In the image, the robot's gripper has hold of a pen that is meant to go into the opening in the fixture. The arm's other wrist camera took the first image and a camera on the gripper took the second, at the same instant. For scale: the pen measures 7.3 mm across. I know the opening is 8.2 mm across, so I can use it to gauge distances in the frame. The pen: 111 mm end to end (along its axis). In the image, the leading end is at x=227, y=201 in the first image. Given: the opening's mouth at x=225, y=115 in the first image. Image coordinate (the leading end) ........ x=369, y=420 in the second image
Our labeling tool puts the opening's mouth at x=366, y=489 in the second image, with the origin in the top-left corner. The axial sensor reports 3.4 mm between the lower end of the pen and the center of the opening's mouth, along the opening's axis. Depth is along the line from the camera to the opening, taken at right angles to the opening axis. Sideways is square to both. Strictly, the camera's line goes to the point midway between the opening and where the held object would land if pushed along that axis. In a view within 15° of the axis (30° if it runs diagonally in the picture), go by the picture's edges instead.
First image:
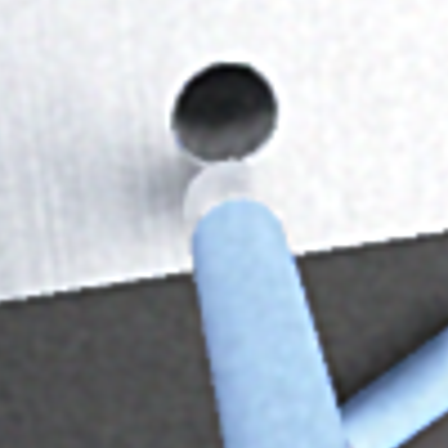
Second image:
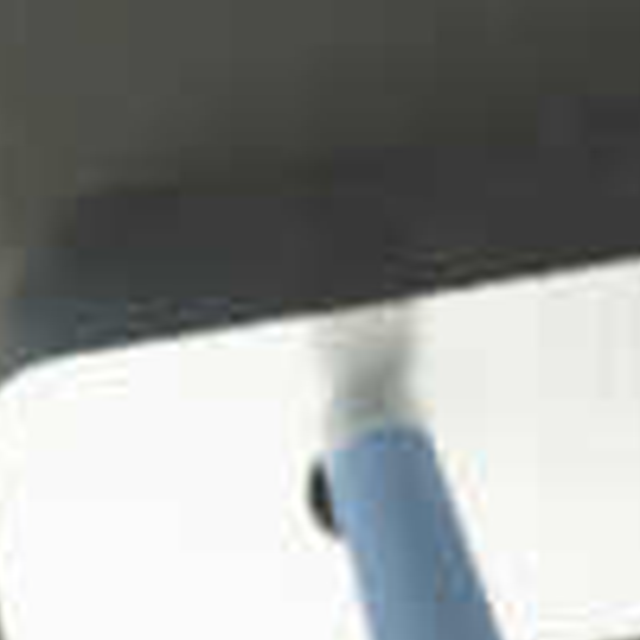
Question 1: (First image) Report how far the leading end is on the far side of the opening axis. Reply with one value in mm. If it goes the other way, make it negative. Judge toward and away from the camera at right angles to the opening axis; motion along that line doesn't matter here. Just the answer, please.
+5.7
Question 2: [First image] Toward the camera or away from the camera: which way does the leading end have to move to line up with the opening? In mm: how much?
Toward, 5.7 mm
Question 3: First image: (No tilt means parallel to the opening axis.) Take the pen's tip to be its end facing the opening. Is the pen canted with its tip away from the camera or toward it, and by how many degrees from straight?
Tip away from the camera, 2°
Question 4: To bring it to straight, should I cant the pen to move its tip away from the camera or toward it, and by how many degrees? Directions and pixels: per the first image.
Tip toward the camera, 2°
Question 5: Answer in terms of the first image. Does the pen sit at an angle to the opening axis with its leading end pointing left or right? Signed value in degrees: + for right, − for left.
+1
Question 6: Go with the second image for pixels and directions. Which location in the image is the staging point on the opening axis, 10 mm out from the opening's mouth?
x=376, y=538
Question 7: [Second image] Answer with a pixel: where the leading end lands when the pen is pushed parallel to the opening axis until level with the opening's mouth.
x=365, y=405
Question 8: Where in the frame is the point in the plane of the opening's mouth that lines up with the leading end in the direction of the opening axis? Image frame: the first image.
x=224, y=187
